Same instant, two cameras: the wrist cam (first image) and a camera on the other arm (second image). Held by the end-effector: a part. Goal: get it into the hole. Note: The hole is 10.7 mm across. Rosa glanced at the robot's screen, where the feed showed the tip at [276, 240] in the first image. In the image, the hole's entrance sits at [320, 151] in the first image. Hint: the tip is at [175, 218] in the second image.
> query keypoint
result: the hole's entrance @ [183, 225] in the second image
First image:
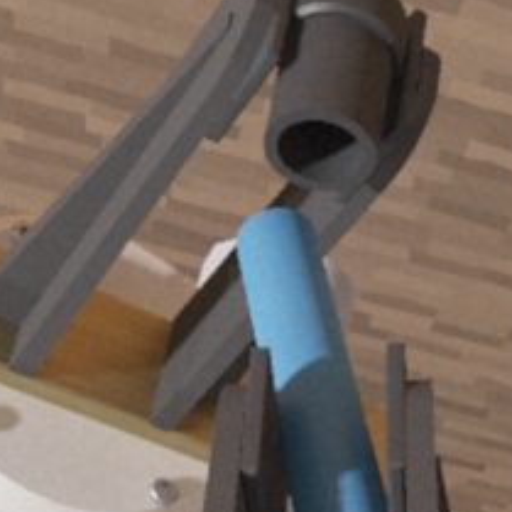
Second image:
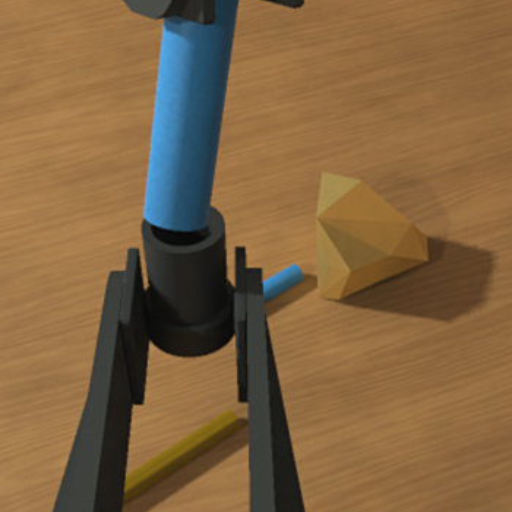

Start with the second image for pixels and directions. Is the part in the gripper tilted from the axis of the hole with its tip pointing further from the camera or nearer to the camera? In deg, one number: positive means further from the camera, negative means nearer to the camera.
-17

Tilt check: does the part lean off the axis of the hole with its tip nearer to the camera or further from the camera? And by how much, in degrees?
nearer, 17°

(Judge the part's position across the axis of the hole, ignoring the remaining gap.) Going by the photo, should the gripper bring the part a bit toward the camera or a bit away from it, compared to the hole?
A bit away from the camera, 8.6 mm.

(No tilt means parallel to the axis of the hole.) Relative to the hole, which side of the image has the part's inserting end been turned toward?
Left

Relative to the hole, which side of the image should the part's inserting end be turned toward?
Right

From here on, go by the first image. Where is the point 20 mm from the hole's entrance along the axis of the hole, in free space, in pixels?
[296, 278]

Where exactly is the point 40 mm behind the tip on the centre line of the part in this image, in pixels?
[333, 475]

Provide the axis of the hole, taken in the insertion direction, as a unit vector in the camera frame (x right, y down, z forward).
[0.08, -0.84, 0.53]

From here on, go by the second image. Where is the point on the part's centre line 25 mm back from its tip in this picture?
[196, 52]

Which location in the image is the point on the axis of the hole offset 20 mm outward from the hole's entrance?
[173, 122]

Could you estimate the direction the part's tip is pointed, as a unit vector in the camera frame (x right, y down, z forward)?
[-0.16, 0.88, 0.44]

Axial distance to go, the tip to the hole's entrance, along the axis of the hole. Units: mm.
8.5 mm

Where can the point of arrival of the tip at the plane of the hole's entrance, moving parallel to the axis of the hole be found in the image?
[179, 259]

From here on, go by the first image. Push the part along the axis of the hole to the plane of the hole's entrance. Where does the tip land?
[286, 189]
